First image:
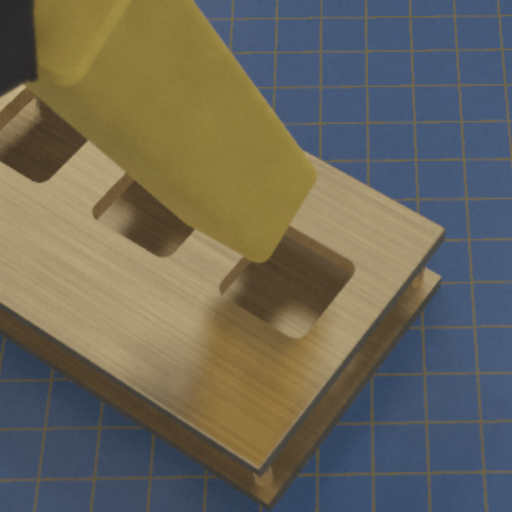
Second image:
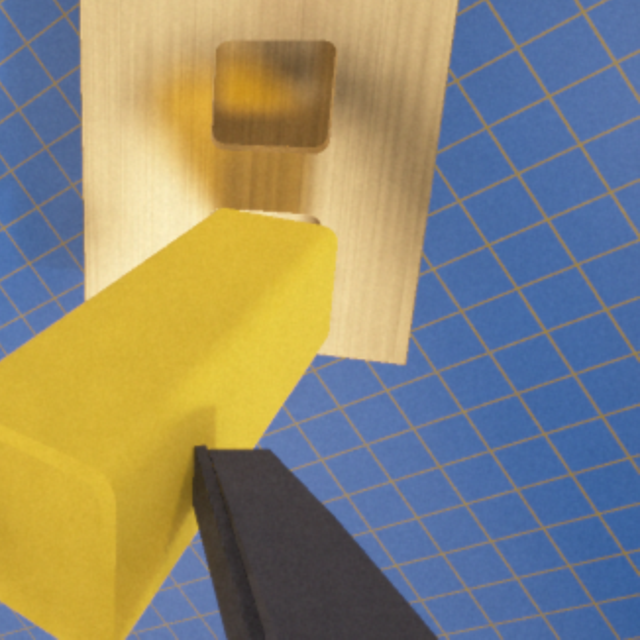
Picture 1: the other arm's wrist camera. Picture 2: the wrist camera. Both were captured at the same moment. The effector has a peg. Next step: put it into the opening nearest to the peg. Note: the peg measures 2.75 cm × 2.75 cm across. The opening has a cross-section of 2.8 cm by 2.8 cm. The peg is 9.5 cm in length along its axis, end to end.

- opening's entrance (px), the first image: (287, 278)
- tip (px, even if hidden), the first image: (249, 196)
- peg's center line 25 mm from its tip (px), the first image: (211, 155)
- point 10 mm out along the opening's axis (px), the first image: (284, 257)
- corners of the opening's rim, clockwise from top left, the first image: (276, 218), (360, 266), (299, 342), (213, 290)
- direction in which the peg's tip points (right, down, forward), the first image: [0.22, 0.19, 0.96]
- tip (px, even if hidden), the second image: (270, 272)
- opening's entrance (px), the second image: (260, 260)
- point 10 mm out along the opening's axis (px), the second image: (260, 277)
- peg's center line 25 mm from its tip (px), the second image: (227, 315)
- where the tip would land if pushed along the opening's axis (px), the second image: (268, 226)
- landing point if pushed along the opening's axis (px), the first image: (260, 257)
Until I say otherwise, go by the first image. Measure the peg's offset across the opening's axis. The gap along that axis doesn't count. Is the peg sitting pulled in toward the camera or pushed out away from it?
Pushed out away from the camera, 7.9 mm.
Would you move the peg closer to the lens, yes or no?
Yes
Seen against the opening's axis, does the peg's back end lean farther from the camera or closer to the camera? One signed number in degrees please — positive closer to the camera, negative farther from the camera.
12
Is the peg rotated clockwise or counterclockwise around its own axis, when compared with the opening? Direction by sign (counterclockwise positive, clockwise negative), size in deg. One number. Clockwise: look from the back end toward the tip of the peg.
0
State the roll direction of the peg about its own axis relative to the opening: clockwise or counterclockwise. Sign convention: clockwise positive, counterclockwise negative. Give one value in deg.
0
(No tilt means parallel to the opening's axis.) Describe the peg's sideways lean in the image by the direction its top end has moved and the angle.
Left, 15°
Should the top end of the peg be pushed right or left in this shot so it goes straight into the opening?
Right.
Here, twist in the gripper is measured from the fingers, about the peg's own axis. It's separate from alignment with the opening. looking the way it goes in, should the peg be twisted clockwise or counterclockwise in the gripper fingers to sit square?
counterclockwise
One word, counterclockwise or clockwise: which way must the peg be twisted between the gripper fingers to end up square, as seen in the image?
counterclockwise
